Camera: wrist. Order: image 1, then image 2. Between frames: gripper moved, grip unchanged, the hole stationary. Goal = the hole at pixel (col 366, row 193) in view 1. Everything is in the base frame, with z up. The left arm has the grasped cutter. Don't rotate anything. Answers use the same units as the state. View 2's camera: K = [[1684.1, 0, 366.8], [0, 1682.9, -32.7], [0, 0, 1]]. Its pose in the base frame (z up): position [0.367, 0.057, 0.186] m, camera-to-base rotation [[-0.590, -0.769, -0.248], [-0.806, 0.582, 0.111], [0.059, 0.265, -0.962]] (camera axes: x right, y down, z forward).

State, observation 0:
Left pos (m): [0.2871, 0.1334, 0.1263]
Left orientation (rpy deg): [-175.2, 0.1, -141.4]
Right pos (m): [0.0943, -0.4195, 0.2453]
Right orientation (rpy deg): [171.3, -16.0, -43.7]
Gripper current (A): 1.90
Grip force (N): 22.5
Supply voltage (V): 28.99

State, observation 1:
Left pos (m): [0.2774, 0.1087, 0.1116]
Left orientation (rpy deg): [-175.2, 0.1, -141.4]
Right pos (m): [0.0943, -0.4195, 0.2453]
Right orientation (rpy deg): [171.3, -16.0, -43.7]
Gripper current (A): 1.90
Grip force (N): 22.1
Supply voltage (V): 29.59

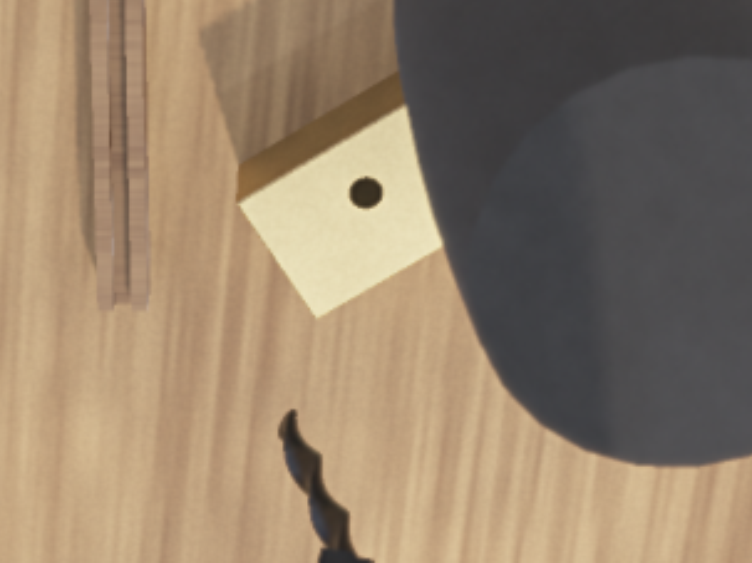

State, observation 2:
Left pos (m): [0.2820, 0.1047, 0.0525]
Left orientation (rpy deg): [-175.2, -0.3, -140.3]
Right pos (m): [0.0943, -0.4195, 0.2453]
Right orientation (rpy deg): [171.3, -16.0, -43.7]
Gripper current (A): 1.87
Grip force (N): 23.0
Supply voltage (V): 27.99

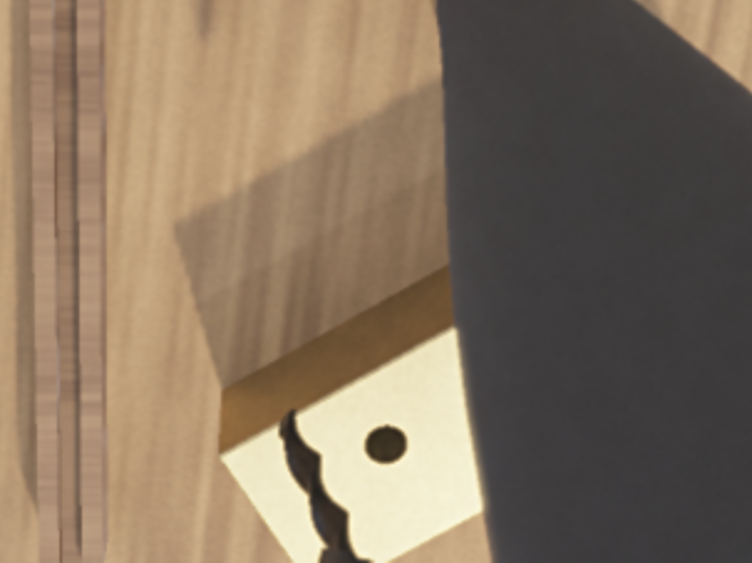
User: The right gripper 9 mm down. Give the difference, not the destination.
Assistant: [0.0000, 0.0000, -0.0090]
